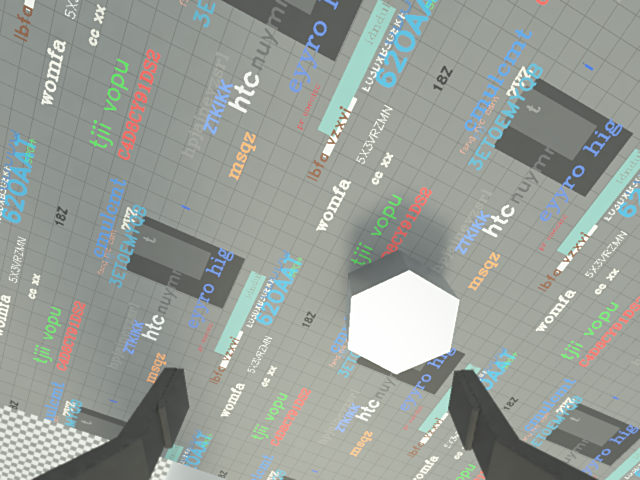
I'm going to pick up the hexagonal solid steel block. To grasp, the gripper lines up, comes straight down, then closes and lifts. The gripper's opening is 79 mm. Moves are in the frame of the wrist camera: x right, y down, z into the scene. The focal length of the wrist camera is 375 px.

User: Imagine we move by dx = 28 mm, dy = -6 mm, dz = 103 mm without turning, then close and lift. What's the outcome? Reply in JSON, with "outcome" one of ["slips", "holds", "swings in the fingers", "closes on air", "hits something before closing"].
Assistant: {"outcome": "hits something before closing"}

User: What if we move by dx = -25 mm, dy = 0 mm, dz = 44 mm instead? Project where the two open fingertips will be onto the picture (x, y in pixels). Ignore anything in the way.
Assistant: (165, 345) and (354, 346)

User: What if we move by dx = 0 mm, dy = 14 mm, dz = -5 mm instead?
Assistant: (180, 443) and (456, 445)

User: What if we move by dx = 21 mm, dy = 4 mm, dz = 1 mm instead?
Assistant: (258, 399) and (519, 401)

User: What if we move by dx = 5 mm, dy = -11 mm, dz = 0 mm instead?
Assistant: (205, 350) and (467, 352)

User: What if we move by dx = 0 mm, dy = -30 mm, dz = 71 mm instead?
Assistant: (238, 270) and (399, 271)

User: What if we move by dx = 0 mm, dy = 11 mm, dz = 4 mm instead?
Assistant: (191, 417) and (446, 419)
